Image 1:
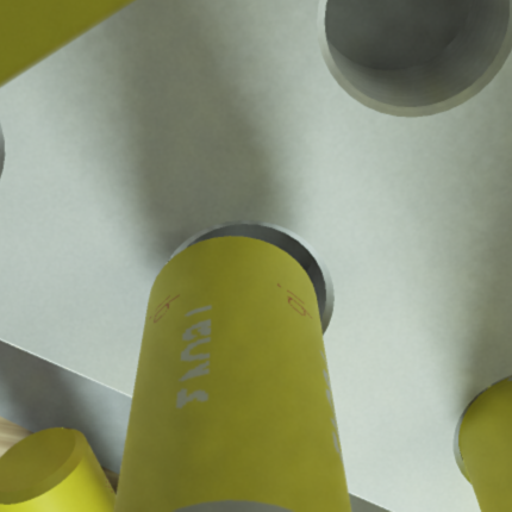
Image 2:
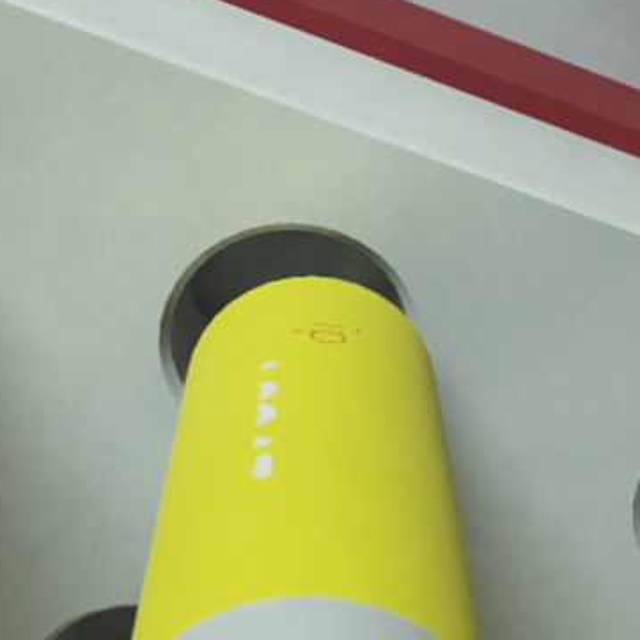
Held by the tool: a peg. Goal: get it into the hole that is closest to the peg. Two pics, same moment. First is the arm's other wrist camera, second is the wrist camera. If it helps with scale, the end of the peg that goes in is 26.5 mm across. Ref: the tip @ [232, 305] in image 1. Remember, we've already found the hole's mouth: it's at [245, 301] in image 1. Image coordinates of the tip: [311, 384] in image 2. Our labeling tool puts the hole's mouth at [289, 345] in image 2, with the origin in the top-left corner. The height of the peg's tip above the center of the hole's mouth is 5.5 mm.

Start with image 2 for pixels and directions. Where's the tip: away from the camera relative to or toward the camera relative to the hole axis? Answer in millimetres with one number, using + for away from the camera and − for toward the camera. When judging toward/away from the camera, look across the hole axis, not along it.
+2.0

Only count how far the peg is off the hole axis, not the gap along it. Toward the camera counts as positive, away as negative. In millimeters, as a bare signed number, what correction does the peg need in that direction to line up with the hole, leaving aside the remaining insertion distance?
2.0

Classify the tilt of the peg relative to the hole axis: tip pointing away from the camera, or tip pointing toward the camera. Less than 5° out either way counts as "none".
none

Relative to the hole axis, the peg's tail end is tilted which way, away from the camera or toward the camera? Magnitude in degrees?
1° toward

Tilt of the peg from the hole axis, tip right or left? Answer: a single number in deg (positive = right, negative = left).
+1

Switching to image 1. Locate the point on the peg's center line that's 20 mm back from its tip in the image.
[232, 379]

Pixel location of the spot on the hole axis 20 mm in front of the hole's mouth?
[246, 368]

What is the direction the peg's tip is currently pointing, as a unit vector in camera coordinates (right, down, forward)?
[-0.01, -0.43, 0.90]

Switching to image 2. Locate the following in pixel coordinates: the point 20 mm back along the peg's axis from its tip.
[310, 477]

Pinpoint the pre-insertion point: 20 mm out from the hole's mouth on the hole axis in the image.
[288, 434]

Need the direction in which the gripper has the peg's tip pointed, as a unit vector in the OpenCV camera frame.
[0.01, -0.32, 0.95]

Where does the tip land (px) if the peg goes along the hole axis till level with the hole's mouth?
[310, 361]

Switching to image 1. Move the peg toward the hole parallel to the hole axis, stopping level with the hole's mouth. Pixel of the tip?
[232, 289]

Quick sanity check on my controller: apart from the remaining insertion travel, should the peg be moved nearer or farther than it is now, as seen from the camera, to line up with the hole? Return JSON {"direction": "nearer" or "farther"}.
{"direction": "farther"}

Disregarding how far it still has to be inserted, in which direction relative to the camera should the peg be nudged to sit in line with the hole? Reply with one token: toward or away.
away
